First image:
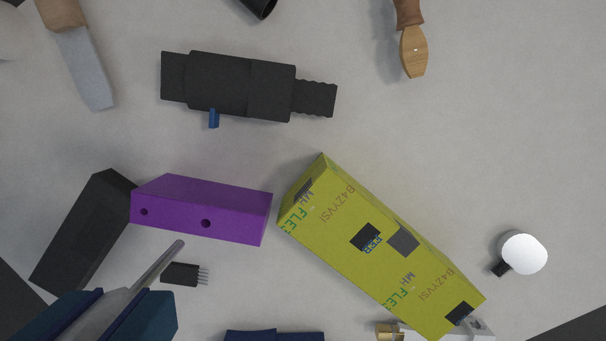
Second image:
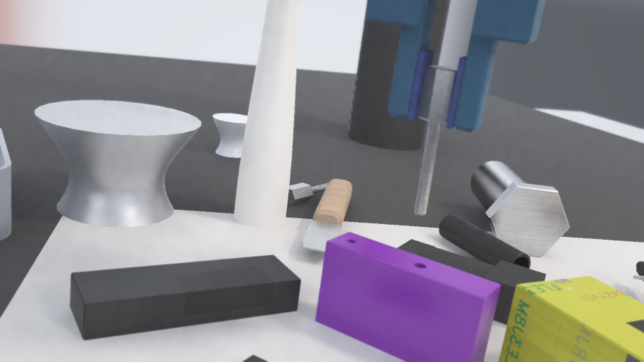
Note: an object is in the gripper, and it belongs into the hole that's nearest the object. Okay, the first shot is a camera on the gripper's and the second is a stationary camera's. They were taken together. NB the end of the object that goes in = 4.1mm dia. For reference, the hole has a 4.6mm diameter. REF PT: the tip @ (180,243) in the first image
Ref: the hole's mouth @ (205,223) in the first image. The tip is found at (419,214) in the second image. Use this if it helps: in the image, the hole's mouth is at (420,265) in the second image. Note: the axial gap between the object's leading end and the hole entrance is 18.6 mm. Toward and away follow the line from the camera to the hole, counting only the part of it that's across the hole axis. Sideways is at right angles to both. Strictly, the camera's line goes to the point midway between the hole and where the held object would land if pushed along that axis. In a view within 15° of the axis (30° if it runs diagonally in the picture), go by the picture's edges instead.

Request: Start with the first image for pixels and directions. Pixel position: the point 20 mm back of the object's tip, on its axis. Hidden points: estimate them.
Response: (152,273)
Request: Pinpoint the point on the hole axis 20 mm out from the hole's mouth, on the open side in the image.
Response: (187,244)
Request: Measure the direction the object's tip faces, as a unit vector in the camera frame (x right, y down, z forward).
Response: [0.02, -0.24, 0.97]
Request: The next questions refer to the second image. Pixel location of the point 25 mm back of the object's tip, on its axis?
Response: (431,145)
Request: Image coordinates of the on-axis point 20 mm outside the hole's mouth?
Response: (430,213)
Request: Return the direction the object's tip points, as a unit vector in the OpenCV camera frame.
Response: [-0.11, 0.95, 0.28]
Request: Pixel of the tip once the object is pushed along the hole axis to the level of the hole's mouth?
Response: (410,263)
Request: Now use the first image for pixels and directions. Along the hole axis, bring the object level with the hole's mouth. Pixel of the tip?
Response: (198,223)
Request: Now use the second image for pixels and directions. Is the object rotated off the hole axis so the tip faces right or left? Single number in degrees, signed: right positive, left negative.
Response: 1
